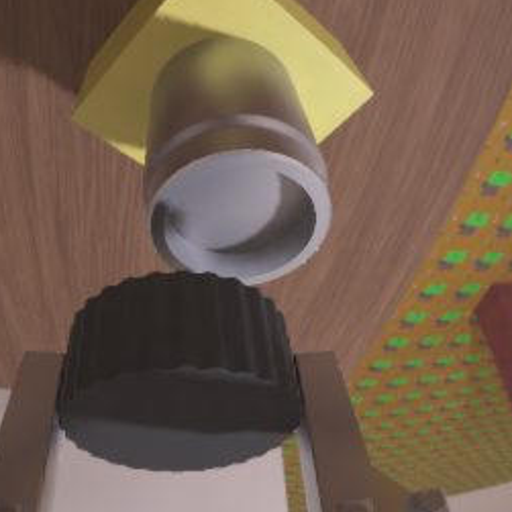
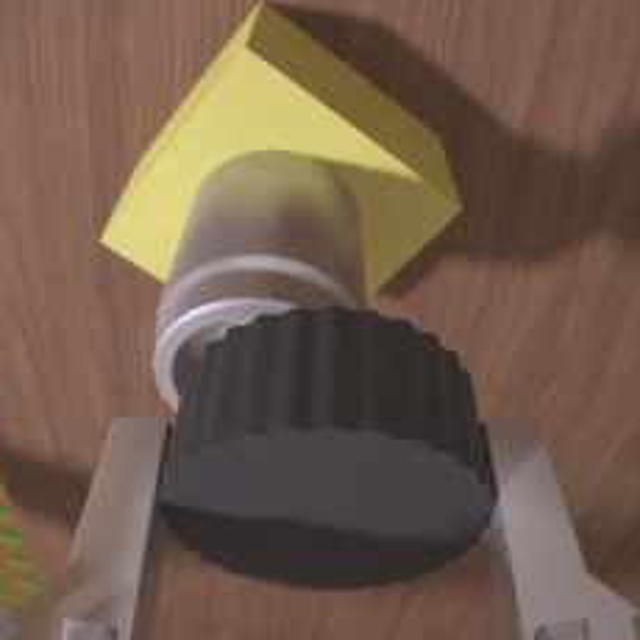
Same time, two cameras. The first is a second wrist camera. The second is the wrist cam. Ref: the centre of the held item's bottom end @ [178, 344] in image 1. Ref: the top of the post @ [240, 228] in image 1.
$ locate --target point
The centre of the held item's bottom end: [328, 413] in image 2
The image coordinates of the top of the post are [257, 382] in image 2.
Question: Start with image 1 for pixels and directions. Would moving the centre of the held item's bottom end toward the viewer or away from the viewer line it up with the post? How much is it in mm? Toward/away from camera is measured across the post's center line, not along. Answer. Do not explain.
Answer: toward, 14.5 mm
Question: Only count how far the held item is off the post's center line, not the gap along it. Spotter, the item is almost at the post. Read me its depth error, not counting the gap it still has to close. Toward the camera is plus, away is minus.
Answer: -14.5 mm
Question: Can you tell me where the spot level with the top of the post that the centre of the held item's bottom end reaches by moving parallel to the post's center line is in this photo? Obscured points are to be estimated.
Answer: [178, 272]
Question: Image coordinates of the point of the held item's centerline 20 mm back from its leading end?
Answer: [180, 421]
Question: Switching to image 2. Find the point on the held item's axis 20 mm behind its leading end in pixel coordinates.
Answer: [325, 513]
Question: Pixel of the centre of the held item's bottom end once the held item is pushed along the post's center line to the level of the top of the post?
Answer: [328, 327]
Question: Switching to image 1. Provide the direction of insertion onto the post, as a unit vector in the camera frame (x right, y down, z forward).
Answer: [0.00, -0.63, 0.78]
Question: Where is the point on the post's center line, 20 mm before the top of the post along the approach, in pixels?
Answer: [248, 294]
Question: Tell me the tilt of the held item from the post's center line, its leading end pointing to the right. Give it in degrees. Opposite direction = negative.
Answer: -1.5
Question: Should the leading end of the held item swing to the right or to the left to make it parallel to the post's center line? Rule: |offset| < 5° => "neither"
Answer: neither
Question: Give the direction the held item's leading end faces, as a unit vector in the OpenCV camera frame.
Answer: [-0.02, -0.60, 0.80]
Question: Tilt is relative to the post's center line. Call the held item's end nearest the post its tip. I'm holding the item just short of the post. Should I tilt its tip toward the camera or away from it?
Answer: Toward the camera.
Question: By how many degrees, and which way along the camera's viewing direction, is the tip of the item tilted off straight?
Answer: 2.2° away from the camera
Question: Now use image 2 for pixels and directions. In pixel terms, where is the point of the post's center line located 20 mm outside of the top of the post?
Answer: [249, 457]
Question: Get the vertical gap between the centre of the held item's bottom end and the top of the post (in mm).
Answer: 22.0 mm
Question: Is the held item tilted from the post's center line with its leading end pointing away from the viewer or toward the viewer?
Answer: toward
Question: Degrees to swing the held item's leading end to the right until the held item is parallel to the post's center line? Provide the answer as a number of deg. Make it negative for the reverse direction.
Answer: -1.1
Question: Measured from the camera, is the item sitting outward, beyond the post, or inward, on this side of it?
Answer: Inward
